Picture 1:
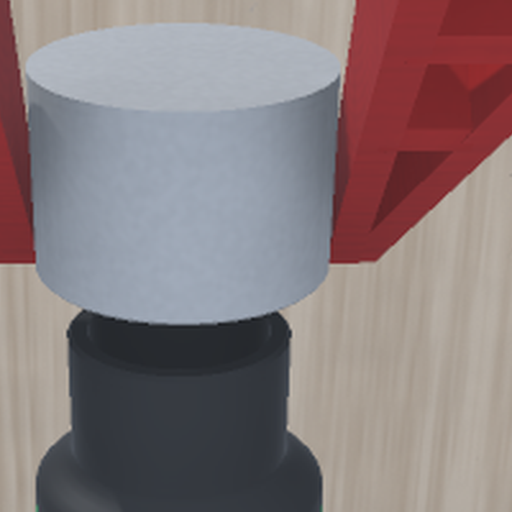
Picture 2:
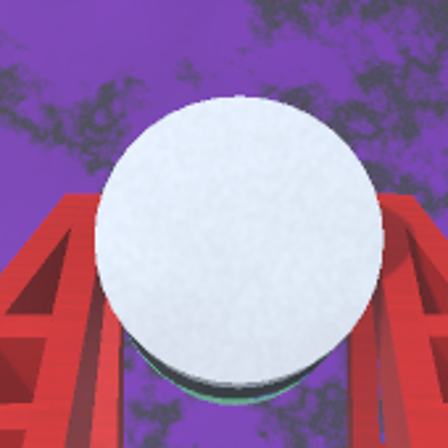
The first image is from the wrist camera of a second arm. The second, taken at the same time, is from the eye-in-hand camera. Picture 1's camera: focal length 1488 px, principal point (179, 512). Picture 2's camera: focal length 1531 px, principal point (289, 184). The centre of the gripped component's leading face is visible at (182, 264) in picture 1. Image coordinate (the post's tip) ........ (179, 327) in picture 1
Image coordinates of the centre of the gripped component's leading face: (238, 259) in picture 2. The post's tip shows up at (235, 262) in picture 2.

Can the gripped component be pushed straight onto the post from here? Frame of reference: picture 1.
Yes. It's lined up and straight, so guide it straight on.
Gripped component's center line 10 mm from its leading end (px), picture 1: (182, 139)
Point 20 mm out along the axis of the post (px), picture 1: (179, 79)
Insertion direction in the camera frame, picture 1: [0.00, 0.85, 0.53]
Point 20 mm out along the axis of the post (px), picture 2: (235, 236)
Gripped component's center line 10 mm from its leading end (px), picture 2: (239, 246)
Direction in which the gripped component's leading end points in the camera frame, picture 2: [-0.04, 0.16, 0.99]
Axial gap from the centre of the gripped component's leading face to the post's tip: 6 mm
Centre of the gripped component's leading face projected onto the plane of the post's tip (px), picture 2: (238, 265)
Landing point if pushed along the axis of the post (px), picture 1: (182, 329)
